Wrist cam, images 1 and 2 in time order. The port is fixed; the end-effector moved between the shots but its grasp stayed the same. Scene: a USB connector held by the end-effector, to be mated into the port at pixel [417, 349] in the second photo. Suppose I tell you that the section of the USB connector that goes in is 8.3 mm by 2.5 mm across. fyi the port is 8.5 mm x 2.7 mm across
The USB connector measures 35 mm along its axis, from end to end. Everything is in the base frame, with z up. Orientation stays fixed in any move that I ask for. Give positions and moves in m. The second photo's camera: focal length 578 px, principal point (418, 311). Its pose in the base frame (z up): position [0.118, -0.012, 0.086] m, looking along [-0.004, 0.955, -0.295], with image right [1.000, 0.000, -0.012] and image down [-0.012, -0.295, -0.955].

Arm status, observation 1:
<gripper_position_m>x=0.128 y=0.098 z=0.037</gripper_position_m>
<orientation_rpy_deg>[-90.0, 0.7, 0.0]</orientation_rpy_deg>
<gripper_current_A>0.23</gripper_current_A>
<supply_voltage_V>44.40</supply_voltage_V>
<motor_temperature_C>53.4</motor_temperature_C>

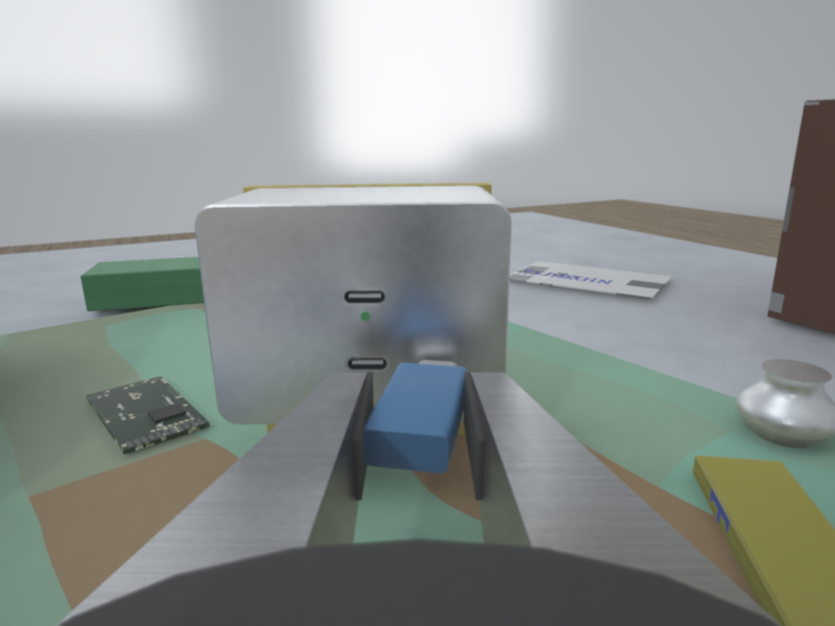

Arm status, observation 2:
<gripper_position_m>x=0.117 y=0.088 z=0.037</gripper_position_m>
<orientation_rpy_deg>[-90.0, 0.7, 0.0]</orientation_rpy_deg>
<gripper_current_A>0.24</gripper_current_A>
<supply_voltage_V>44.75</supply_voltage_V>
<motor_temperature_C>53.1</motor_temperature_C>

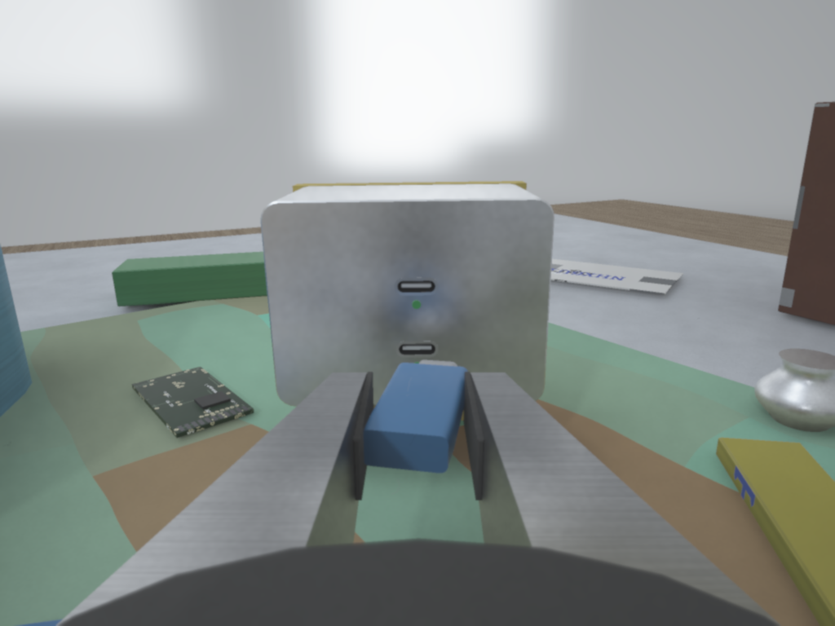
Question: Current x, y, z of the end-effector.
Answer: x=0.117 y=0.088 z=0.037
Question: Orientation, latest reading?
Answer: [-90.0, 0.7, 0.0]
